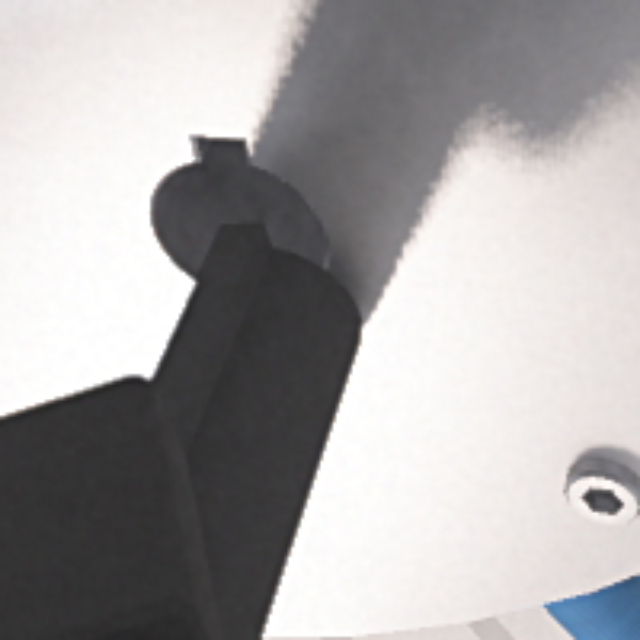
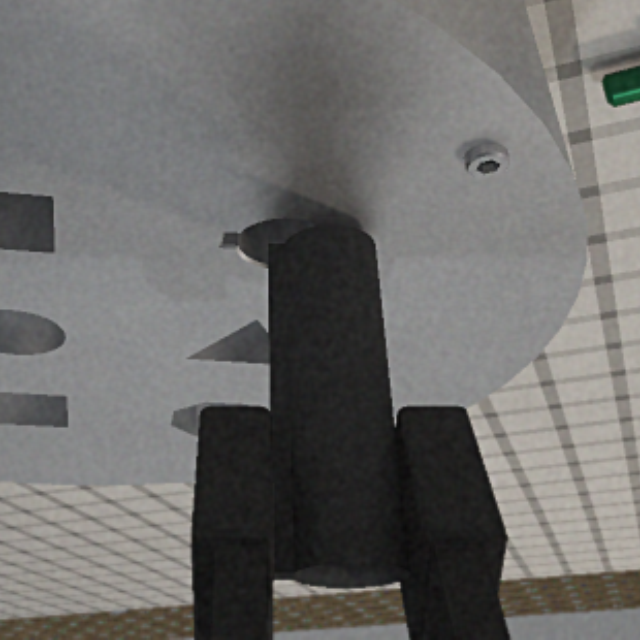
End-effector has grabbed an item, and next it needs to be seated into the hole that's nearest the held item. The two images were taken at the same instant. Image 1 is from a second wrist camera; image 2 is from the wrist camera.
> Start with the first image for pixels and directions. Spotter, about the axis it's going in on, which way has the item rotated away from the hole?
Counterclockwise

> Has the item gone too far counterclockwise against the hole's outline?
Yes

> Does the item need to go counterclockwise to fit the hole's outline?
No

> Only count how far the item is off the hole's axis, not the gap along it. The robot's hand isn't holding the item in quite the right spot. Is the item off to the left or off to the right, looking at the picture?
It's off to the right.

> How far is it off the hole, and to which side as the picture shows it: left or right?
4.7 mm to the right

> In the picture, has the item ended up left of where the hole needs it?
No

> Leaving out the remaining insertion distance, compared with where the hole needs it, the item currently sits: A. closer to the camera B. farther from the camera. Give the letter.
B

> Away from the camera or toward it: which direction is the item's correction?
Toward the camera.

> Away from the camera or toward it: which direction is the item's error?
Away from the camera.
